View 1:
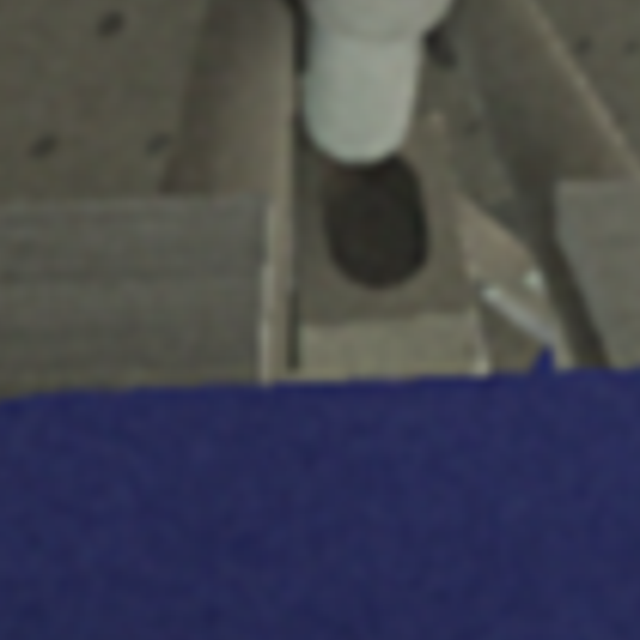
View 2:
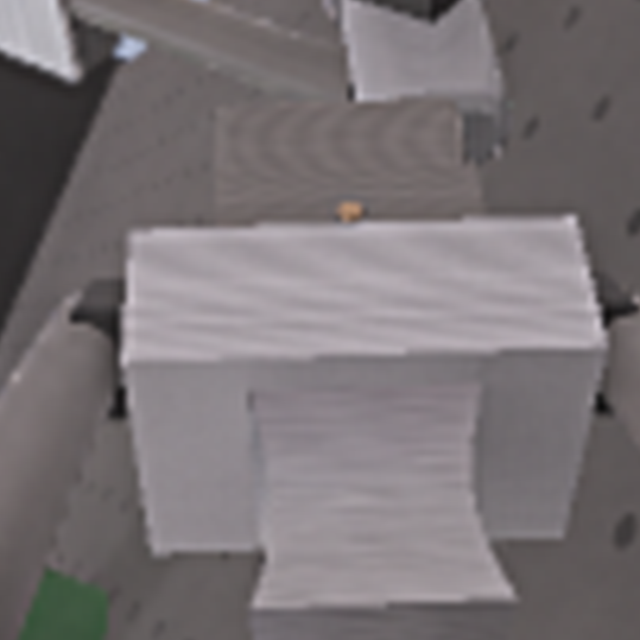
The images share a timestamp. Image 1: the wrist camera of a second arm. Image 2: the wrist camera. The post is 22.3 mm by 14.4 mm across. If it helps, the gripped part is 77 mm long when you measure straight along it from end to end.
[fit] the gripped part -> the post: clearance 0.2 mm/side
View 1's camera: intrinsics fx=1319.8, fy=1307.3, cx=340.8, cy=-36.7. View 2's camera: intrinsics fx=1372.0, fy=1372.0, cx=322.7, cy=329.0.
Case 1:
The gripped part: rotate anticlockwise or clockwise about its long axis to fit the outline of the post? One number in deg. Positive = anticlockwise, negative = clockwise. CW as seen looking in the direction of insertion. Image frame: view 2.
0.0
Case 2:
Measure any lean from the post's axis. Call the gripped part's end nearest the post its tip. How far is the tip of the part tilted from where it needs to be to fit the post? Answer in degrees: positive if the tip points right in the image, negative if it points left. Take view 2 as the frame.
+2.0°
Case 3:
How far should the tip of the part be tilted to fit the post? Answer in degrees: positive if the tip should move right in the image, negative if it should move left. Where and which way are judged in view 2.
-2.0°
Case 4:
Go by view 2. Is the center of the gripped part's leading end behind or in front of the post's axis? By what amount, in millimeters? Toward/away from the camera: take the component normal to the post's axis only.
4.4 mm in front
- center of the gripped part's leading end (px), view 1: (374, 215)
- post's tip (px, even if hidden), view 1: (353, 98)
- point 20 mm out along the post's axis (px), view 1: (345, 160)
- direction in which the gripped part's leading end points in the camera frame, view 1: [0.04, -0.60, -0.80]
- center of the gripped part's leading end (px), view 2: (338, 170)
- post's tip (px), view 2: (439, 140)
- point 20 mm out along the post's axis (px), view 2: (460, 236)
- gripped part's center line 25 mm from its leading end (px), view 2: (348, 298)
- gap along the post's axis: 7.2 mm
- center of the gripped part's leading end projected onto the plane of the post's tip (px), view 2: (333, 136)
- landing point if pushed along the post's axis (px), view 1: (378, 193)
